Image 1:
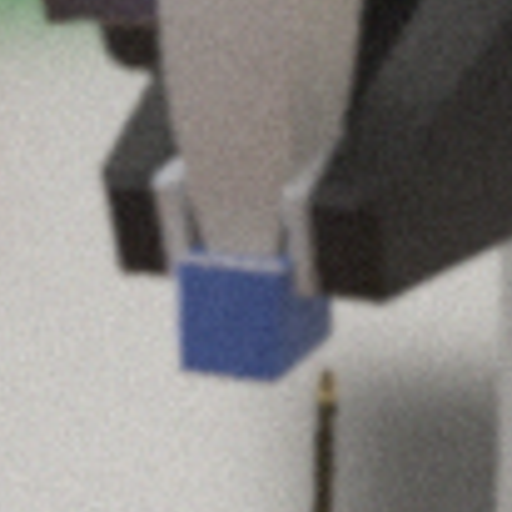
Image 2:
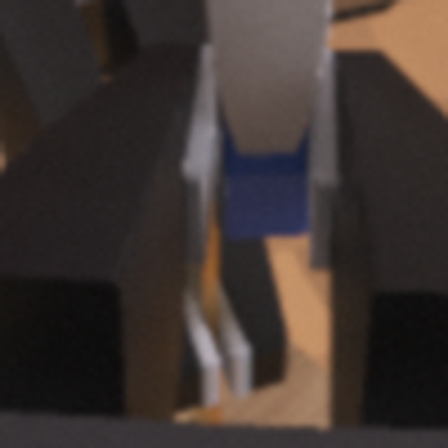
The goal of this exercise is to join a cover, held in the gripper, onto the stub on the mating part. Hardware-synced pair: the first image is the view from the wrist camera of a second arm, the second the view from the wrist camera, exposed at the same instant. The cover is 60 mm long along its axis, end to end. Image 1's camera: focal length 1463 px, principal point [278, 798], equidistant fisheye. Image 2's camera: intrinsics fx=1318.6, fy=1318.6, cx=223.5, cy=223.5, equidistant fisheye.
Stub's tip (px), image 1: [327, 380]
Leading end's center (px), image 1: [257, 354]
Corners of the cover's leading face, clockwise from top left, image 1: [175, 373], [240, 325], [334, 338], [277, 387]
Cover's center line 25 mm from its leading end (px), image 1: [262, 61]
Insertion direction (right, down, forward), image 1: [-0.02, 0.83, 0.56]
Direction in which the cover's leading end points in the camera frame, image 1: [-0.02, 0.82, 0.58]
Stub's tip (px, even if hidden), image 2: [197, 172]
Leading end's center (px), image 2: [265, 190]
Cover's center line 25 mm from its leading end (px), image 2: [264, 9]
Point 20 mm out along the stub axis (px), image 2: [191, 35]
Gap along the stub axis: 0.3 mm
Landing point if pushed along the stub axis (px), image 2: [265, 192]
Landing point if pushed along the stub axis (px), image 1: [257, 358]

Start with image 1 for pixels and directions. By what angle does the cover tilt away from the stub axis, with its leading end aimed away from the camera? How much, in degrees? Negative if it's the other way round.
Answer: 1

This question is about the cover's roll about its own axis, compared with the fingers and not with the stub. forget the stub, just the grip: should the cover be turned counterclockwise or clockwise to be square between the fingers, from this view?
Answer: clockwise

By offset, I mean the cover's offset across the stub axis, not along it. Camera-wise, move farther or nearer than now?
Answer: Nearer

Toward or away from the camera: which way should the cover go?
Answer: Toward the camera

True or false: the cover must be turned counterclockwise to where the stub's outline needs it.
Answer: True

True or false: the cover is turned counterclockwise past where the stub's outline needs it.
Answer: False

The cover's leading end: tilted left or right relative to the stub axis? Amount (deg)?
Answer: 0°

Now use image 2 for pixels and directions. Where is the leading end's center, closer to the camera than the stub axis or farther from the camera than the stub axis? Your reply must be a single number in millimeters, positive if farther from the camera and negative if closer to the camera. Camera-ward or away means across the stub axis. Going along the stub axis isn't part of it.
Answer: -3.2

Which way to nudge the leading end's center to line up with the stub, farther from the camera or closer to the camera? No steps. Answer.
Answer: Farther

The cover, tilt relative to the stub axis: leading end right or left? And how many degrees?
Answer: 0°

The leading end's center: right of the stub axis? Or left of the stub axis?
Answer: Right

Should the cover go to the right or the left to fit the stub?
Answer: It should go to the left.
